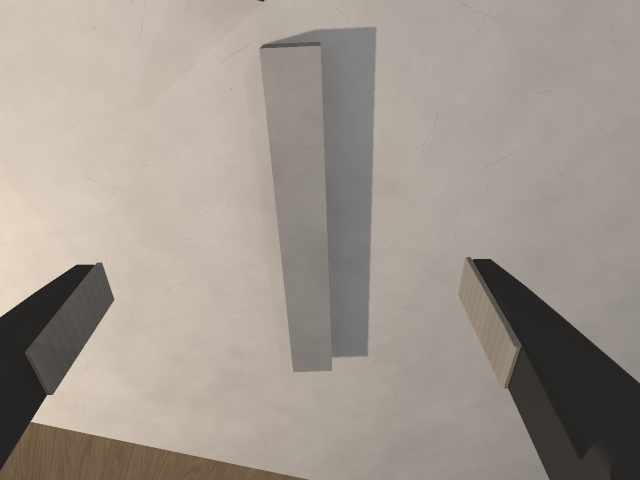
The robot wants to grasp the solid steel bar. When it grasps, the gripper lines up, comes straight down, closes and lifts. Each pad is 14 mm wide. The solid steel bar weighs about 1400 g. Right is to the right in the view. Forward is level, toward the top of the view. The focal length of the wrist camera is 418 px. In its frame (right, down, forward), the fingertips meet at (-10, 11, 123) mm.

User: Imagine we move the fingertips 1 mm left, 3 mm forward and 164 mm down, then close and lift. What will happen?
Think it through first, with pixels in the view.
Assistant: Open fingertips: (217, 121) and (382, 119)
Their height above the table: 6 mm
Way in: clear.
The fingers overlap it by 14 mm from their tips.
Width at the pads: 33 mm
Once gripped, the pads press on it head-on.
Weight: about 1400 g
Center of mass: (304, 237), 83 mm horizontally from the middle of where it's gripped
That's more twist than the pads can resist.
Answer: It swings in the fingers, since they grip too far from its center of mass.
